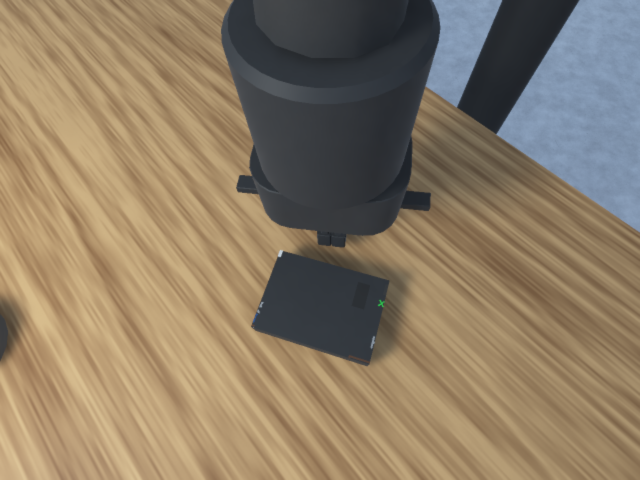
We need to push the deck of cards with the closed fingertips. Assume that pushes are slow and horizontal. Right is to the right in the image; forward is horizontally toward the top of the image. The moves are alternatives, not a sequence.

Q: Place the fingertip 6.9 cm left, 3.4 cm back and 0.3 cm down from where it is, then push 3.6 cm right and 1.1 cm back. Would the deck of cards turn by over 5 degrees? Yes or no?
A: No

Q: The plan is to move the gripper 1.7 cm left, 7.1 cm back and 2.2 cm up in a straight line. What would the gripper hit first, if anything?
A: The deck of cards

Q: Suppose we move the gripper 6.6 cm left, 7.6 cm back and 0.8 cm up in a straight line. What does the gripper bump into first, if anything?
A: The deck of cards
